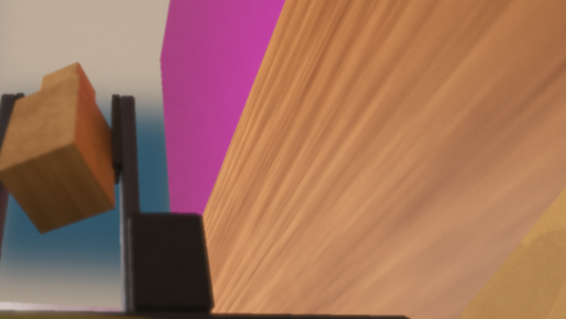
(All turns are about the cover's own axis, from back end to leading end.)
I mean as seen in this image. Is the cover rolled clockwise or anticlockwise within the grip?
Anticlockwise
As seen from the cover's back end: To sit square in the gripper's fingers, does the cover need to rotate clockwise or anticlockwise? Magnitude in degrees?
Clockwise, 26°
